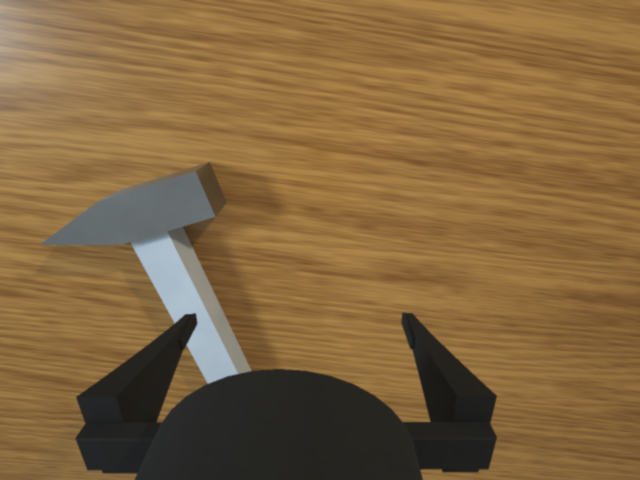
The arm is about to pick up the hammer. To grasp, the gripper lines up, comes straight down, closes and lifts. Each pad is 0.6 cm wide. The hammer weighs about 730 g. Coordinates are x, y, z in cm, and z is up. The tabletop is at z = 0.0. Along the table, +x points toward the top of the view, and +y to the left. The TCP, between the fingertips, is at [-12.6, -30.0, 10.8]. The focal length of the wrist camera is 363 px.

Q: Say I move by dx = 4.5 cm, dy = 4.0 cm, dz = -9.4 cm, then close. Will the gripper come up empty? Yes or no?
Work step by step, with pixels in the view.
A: Open fingertips: [171, 173] and [315, 173]
Their height above the table: 1.4 cm
Way in: a finger hits the hammer at [161, 183].
Answer: Yes

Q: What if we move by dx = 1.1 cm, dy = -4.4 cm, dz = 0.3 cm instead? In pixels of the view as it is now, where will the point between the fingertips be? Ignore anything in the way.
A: [400, 300]

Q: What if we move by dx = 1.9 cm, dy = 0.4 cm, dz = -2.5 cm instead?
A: [292, 255]

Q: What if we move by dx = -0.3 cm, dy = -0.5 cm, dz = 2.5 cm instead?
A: [309, 361]

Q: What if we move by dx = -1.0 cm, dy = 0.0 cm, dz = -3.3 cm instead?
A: [302, 297]

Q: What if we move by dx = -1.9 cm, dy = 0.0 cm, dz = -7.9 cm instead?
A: [306, 273]

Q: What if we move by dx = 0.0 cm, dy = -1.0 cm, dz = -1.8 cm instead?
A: [321, 296]

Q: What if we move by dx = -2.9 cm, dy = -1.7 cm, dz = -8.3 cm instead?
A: [331, 282]

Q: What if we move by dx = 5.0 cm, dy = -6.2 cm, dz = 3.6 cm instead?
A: [488, 251]
